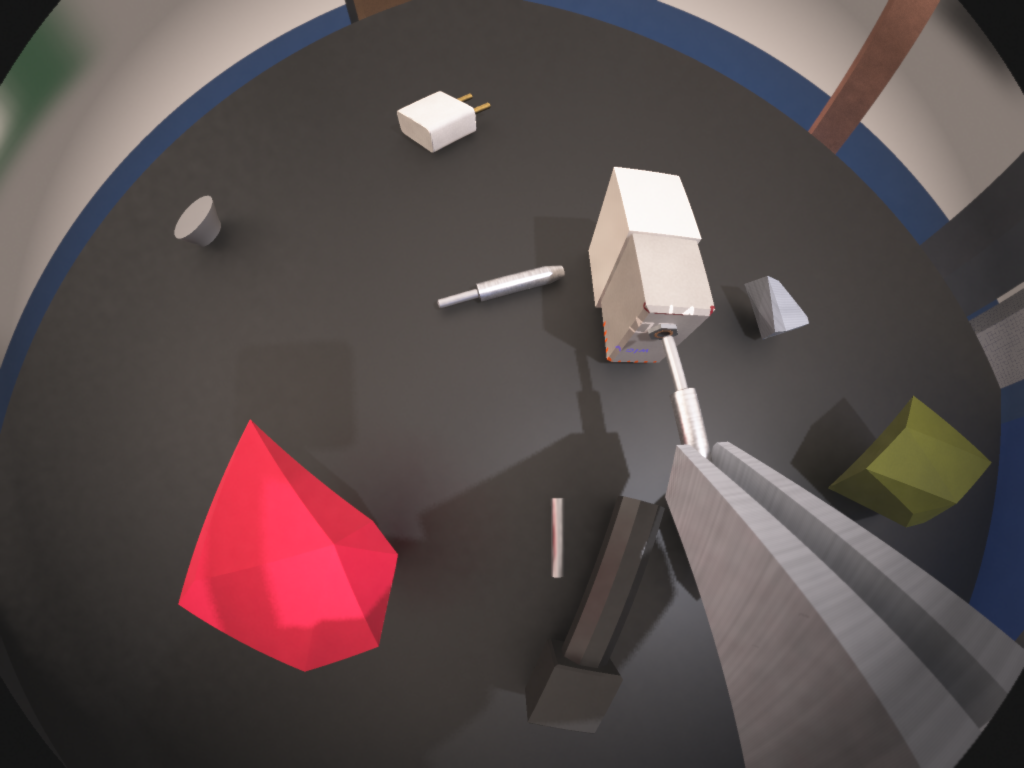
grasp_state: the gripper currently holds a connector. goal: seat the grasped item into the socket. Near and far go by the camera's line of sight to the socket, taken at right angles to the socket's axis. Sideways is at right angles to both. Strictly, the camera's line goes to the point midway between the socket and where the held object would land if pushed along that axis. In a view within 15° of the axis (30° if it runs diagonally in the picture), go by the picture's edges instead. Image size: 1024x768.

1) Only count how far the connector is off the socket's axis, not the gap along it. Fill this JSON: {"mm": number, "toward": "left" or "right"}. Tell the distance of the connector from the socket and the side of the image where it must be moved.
{"mm": 0.9, "toward": "left"}
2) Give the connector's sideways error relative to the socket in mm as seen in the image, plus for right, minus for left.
+0.9 mm
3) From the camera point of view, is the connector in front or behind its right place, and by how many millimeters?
In front, 4.0 mm
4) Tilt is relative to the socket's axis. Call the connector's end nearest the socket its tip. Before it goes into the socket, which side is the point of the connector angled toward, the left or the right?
It's angled toward the left.
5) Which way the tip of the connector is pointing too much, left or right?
It points too much to the left.
